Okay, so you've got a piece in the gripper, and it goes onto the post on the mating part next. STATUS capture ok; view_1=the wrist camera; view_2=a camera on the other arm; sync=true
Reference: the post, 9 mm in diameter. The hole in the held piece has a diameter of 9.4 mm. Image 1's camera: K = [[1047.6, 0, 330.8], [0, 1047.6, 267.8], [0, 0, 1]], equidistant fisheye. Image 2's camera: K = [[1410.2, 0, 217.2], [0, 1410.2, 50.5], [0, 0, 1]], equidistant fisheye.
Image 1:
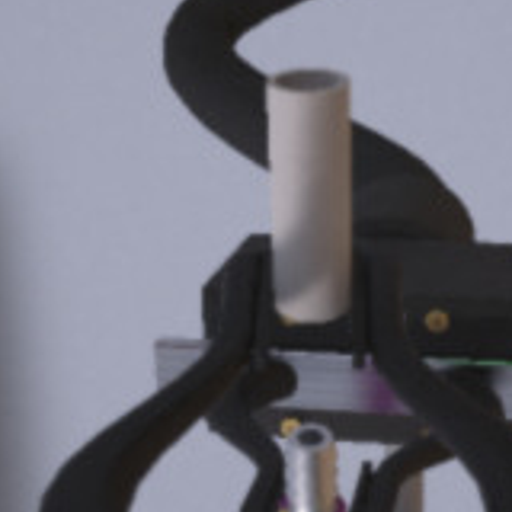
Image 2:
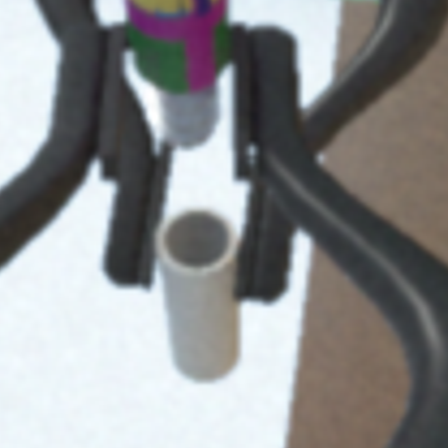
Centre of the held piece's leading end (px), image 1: (312, 303)
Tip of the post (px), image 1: (310, 437)
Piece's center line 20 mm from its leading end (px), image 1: (310, 182)
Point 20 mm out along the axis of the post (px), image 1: (308, 335)
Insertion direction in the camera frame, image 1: [0.01, 0.86, 0.51]
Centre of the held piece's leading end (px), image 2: (197, 239)
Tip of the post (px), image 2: (187, 126)
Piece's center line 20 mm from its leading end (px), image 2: (202, 306)
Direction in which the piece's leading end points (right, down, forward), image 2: [-0.03, -0.62, -0.78]
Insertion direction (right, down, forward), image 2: [-0.03, -0.59, -0.81]
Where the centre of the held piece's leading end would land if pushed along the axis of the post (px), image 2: (189, 150)
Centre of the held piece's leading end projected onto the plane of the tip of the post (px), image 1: (315, 424)
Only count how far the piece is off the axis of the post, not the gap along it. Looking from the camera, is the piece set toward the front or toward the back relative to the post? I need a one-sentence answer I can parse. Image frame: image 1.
It is set toward the back.
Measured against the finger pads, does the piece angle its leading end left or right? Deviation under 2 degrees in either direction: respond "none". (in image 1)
none
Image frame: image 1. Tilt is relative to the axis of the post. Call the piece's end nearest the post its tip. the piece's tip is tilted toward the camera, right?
yes
